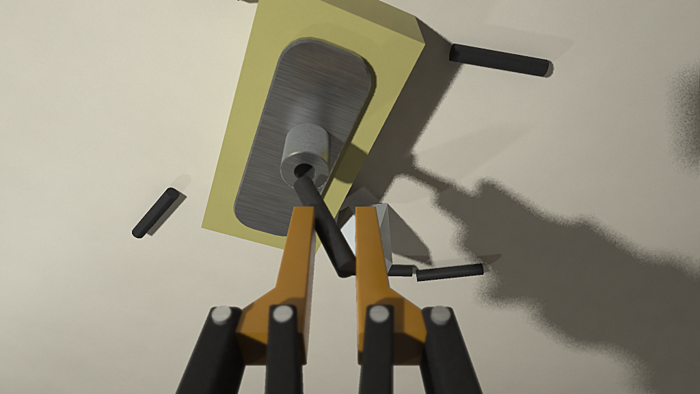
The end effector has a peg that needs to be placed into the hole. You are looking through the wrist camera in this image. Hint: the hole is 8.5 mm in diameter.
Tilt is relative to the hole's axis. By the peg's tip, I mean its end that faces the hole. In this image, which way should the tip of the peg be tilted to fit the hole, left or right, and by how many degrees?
Right, 23 degrees
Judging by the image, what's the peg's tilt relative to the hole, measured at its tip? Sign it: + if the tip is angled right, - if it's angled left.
-23°
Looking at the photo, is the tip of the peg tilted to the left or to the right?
To the left.
